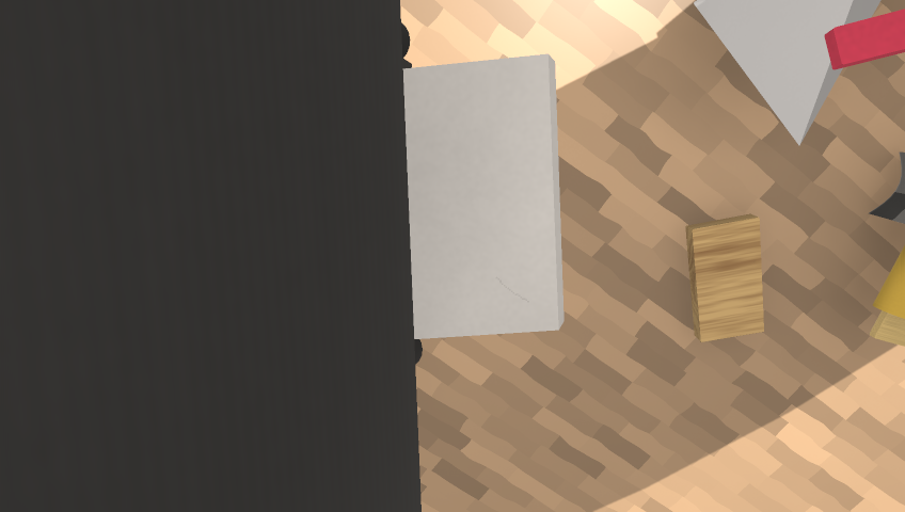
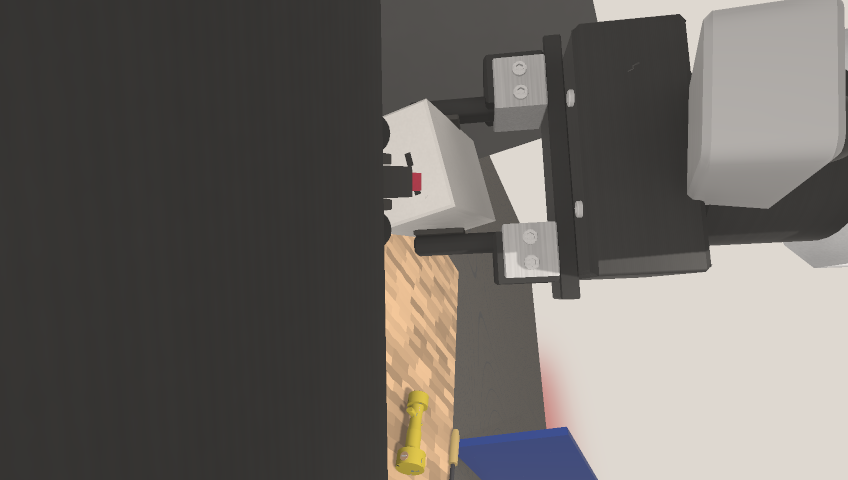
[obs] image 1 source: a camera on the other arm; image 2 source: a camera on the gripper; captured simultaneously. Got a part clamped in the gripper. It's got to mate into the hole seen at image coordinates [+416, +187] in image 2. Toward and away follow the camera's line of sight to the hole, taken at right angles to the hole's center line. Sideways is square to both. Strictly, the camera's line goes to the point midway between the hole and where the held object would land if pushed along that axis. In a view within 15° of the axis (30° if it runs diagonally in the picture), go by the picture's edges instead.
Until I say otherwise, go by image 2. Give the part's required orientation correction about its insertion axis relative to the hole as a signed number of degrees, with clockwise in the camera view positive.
-18°
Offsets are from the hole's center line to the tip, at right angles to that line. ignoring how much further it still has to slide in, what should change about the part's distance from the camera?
make it farther
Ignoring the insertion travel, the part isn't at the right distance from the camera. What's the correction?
Move it farther from the camera.
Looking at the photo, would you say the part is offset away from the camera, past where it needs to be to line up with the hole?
No
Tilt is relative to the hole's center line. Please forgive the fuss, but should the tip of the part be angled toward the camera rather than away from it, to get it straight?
Yes
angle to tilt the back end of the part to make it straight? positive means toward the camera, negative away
-6°
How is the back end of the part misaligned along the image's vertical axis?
Tilted down
